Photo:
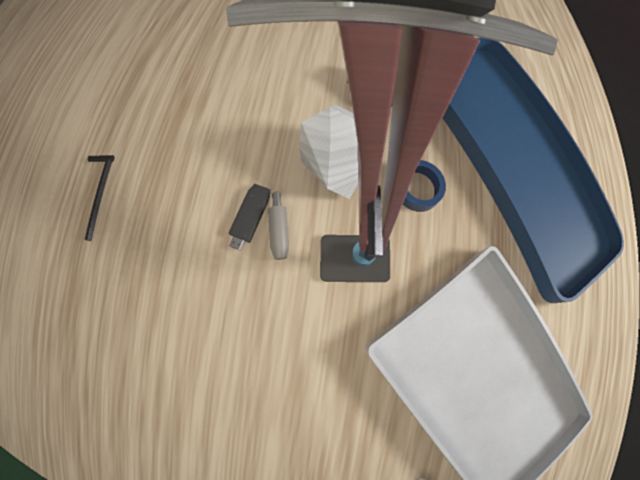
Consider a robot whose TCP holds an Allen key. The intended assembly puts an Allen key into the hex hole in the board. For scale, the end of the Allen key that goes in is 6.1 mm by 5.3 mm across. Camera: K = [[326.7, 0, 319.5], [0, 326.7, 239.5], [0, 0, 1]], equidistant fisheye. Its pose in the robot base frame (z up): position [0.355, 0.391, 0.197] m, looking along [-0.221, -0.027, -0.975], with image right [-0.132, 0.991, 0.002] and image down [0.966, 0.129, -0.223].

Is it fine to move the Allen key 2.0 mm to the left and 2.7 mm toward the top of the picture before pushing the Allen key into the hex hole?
Not yet. Swing the Allen key's tail end 7° to the right and 7° toward the top of the picture, pivoting on its leading end. Then make that move, and guide it straight in.

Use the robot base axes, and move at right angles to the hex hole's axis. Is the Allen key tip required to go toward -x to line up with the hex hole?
yes

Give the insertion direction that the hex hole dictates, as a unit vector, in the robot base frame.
[0.00, 0.00, -1.00]

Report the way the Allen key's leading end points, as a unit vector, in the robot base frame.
[-0.14, 0.10, -0.99]

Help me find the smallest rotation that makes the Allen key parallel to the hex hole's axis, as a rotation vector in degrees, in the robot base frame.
[-6, -8, 0]

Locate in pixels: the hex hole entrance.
(364, 252)

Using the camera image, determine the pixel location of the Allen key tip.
(369, 256)

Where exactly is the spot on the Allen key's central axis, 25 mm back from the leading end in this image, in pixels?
(370, 253)

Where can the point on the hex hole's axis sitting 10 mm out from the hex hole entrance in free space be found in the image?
(367, 248)

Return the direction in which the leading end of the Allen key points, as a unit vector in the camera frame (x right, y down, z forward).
[0.11, 0.10, 0.99]

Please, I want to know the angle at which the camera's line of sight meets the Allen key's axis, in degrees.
4

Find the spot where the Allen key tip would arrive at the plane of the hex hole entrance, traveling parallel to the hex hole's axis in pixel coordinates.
(368, 256)

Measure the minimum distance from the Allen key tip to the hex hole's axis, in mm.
3.3

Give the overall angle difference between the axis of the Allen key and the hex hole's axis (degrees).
10
